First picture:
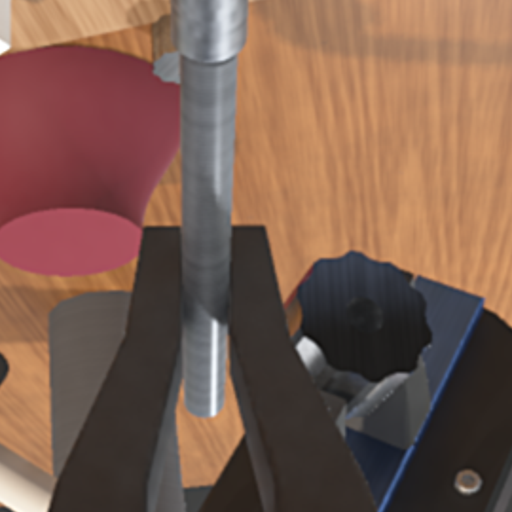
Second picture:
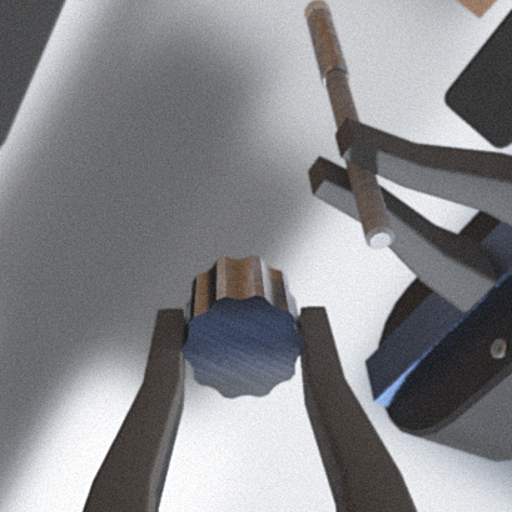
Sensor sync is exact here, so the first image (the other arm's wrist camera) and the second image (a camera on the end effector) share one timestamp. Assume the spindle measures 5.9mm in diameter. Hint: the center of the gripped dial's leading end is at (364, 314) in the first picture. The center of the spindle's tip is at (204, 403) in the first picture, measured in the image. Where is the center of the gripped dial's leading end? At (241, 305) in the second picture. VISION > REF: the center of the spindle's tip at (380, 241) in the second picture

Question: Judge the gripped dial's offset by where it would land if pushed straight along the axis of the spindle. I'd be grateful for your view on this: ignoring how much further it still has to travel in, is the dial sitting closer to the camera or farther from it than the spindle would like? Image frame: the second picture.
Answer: farther
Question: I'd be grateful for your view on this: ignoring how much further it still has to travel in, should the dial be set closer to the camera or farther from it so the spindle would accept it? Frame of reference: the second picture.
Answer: closer
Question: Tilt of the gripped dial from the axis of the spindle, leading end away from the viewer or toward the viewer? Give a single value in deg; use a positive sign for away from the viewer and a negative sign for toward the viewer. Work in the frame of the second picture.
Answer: 18
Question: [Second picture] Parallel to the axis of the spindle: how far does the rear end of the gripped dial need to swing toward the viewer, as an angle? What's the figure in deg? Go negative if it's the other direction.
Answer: -18
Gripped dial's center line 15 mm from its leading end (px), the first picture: (330, 353)
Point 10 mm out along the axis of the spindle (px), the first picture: (203, 438)
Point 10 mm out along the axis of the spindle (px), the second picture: (389, 274)
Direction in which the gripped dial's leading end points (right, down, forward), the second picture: [-0.04, -0.47, 0.88]
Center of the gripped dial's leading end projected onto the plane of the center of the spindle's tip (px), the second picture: (240, 293)
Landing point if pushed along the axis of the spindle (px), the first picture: (367, 301)
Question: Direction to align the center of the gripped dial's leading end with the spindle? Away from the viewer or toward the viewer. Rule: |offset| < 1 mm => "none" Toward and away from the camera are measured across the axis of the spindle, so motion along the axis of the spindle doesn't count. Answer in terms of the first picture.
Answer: Toward
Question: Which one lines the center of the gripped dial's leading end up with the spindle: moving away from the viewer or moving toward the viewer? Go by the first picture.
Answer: Toward
